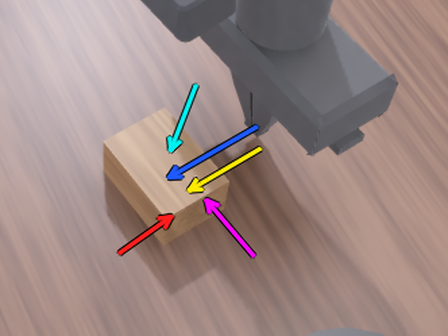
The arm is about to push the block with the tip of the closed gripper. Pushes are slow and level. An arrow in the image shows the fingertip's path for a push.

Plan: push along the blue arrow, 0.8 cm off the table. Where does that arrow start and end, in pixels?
From [256, 127] to [169, 177]

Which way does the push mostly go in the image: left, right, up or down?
left

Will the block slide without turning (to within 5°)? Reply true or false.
true
